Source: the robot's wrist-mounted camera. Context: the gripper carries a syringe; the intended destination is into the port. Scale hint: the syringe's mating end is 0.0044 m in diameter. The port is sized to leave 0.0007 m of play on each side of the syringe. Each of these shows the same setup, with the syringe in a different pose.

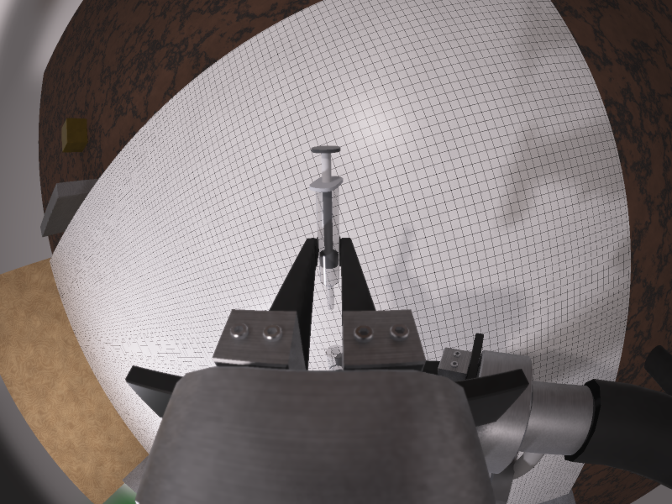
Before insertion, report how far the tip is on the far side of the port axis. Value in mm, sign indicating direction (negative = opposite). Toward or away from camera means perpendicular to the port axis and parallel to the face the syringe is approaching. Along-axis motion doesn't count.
7.7
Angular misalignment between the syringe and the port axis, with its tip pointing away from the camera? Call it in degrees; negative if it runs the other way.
5
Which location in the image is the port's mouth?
(335, 351)
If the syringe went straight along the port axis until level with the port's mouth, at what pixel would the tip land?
(335, 342)

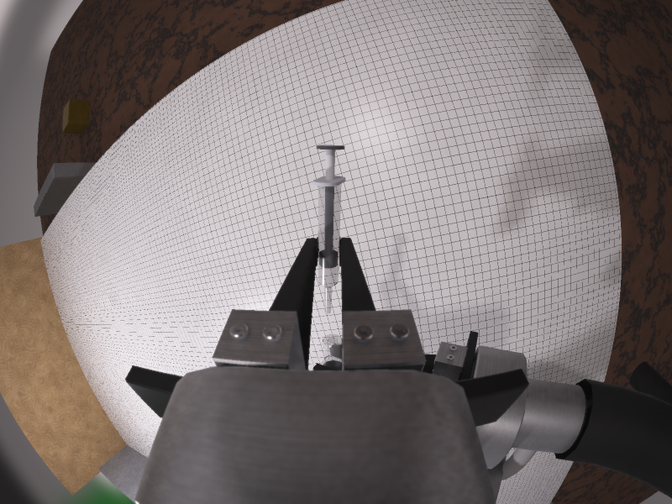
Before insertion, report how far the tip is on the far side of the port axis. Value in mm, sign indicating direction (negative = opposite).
-0.6
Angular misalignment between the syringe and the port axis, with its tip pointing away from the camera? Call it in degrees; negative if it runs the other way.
0
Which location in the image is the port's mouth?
(332, 339)
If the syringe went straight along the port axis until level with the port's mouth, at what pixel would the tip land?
(329, 340)

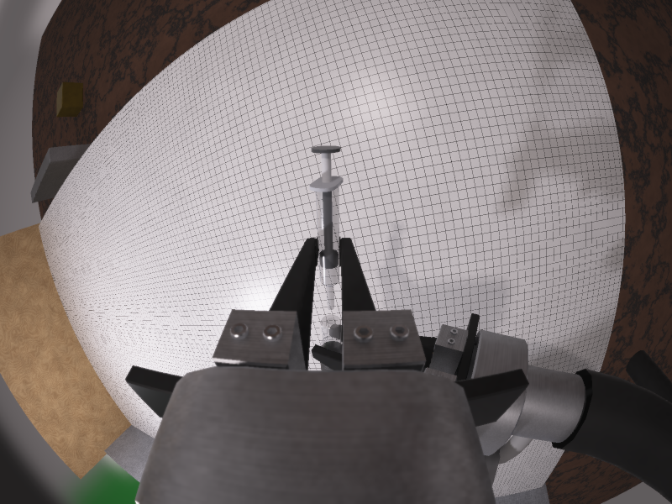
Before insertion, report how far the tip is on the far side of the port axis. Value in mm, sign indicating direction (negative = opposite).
0.0
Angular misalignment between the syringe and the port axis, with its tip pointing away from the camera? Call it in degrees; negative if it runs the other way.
0
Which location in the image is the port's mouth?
(331, 321)
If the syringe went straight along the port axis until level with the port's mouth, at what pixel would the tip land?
(331, 321)
